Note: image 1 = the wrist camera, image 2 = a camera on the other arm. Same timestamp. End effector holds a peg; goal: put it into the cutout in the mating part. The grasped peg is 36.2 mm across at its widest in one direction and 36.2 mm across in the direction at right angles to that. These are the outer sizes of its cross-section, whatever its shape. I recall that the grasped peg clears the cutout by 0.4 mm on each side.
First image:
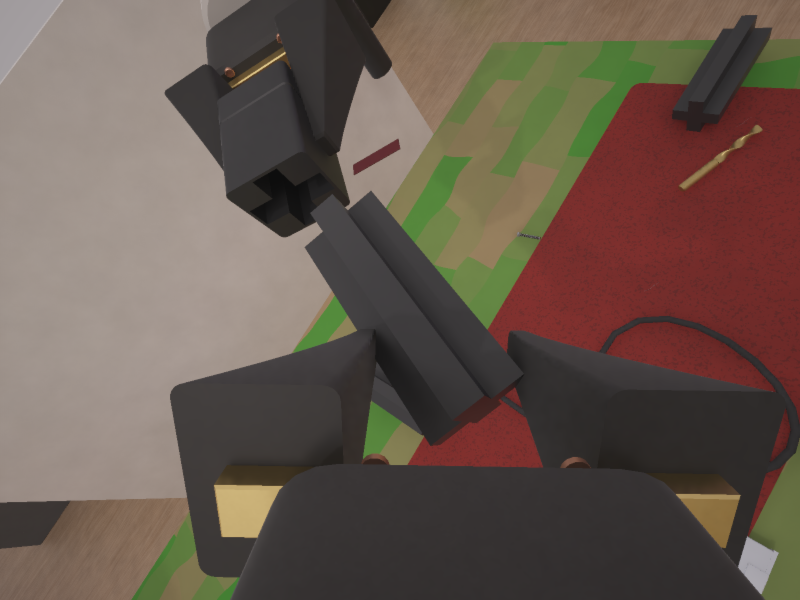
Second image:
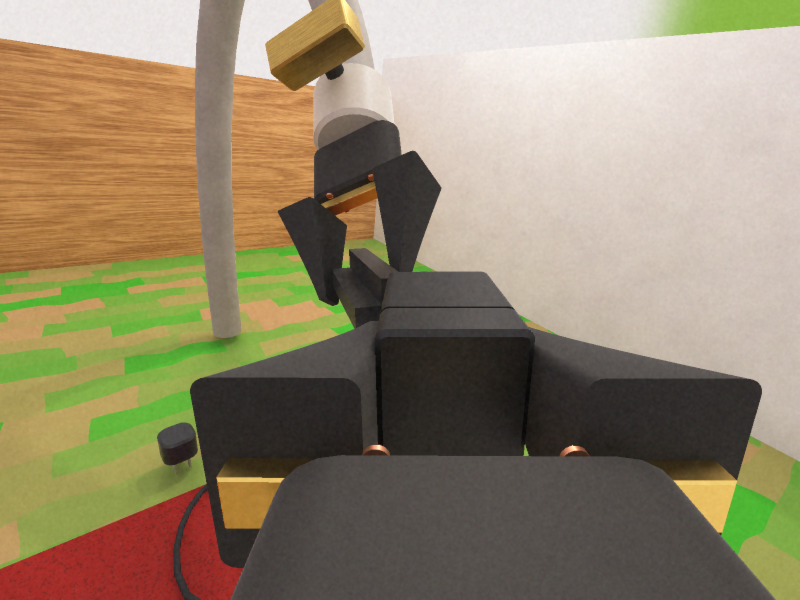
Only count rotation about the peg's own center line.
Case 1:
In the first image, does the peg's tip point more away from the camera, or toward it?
Away
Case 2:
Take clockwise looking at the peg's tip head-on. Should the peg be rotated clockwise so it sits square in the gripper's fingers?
No
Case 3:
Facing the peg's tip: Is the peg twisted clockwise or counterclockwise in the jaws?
Clockwise
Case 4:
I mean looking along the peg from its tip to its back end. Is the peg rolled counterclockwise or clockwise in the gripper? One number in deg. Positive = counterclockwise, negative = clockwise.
-23.6
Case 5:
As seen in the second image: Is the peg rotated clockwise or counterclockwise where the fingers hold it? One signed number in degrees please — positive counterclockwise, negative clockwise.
-23.6
